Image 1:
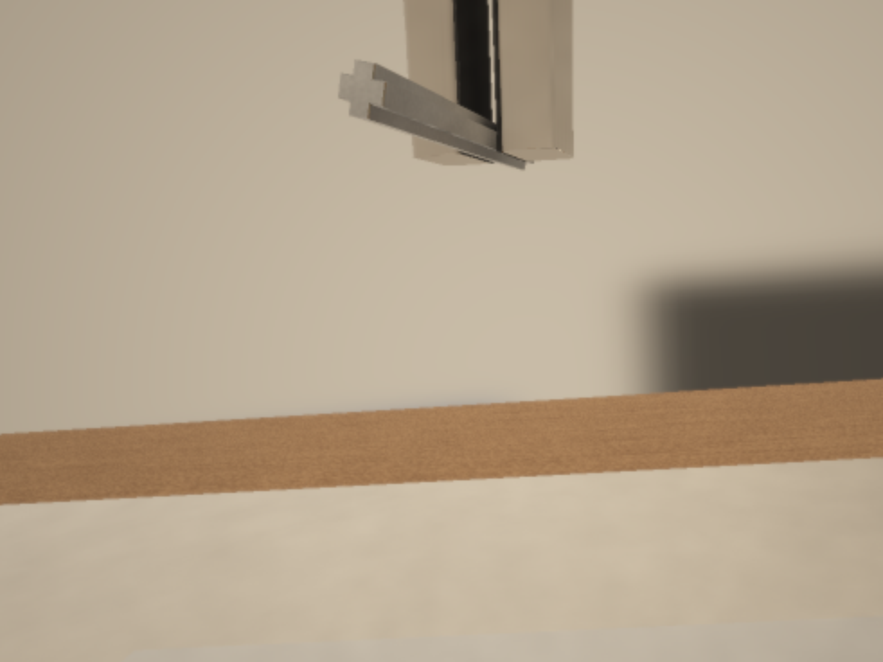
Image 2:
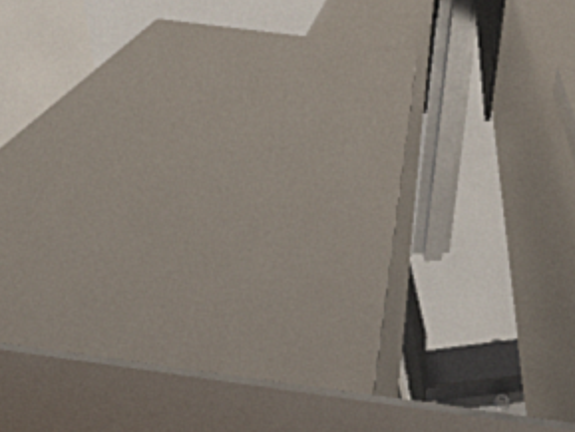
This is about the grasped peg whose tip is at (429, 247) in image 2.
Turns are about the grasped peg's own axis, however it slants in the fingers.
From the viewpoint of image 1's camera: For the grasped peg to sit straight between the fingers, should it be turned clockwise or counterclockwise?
Counterclockwise

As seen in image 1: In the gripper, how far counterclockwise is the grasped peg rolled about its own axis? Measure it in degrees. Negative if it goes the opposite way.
-14
